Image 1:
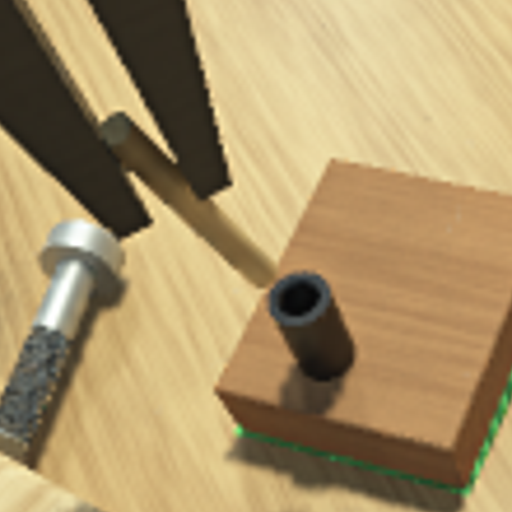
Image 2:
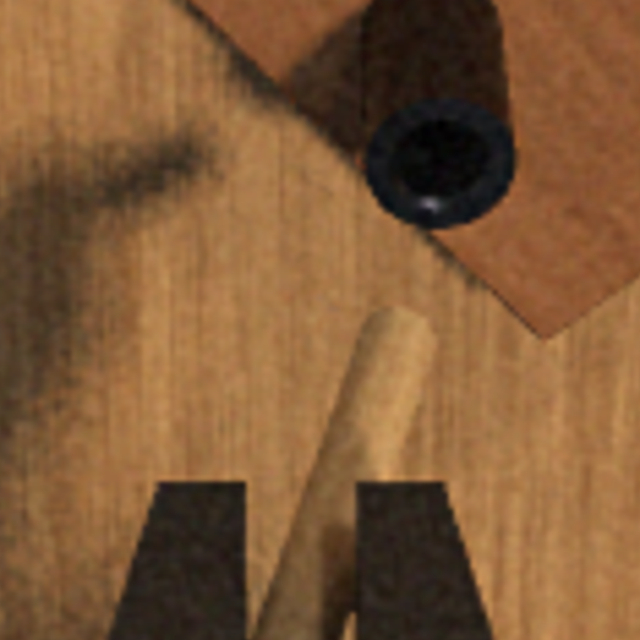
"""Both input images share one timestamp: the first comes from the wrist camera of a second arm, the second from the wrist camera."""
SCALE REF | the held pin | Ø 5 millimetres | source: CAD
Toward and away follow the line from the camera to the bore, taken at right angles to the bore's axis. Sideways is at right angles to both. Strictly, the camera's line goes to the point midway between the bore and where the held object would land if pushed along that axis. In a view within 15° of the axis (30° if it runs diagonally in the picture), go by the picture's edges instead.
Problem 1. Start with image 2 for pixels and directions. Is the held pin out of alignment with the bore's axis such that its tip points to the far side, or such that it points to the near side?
Far side
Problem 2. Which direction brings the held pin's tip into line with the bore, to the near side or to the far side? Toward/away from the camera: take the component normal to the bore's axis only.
Near side
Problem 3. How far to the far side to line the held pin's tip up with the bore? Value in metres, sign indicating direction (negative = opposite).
-0.0039
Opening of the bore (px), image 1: (298, 298)
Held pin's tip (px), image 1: (263, 273)
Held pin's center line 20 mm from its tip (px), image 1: (190, 202)
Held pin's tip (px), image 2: (397, 339)
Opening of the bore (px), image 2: (440, 164)
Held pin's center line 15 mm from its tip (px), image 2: (351, 475)
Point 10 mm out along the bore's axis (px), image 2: (446, 246)
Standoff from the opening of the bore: 0.0145 m
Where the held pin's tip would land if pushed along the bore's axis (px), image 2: (392, 216)
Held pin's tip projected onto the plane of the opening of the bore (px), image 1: (290, 325)
